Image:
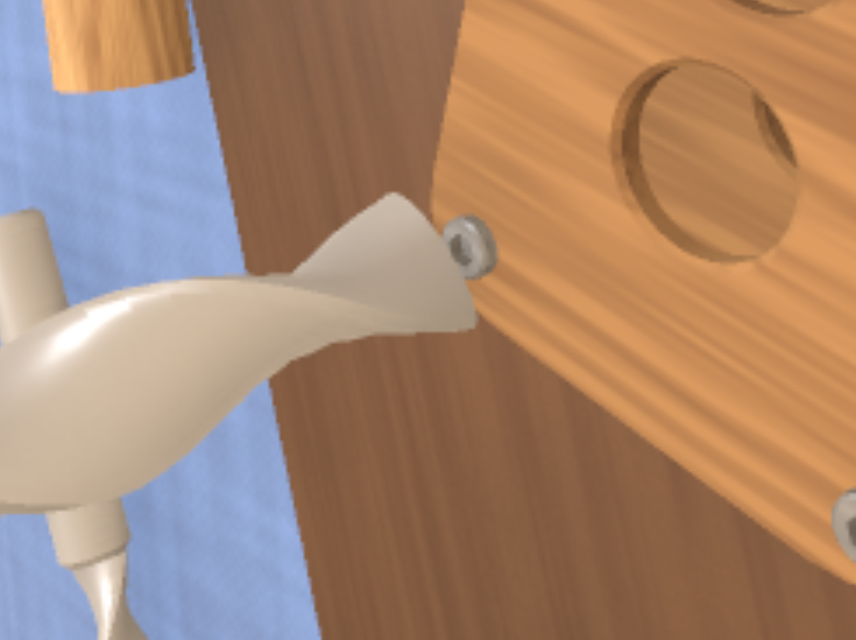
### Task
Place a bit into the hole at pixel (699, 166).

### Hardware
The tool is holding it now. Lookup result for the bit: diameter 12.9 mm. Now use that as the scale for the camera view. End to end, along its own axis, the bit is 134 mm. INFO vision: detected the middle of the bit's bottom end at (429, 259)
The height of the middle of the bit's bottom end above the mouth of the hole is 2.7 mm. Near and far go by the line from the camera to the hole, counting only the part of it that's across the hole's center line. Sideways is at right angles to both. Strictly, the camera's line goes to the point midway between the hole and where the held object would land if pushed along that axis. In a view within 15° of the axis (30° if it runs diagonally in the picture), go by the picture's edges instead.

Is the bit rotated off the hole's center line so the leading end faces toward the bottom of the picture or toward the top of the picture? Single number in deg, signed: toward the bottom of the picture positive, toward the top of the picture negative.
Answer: -1
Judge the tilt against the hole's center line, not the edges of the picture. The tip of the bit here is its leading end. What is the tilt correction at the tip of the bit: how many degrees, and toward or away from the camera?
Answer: 8° away from the camera
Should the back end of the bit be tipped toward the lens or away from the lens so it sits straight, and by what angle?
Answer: Toward the lens, 8°
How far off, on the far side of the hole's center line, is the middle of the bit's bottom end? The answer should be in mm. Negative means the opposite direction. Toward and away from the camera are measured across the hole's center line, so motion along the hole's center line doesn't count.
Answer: 26.0
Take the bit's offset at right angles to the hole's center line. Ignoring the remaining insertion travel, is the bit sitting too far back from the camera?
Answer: Yes.
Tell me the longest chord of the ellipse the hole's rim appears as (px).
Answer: 210
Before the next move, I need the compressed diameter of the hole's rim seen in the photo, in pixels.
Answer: 163
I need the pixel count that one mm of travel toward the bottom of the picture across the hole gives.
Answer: 15.6
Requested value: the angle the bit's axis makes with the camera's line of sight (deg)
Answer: 56
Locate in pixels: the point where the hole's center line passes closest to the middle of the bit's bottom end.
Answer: (676, 175)
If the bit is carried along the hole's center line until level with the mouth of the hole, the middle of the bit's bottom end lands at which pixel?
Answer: (452, 250)
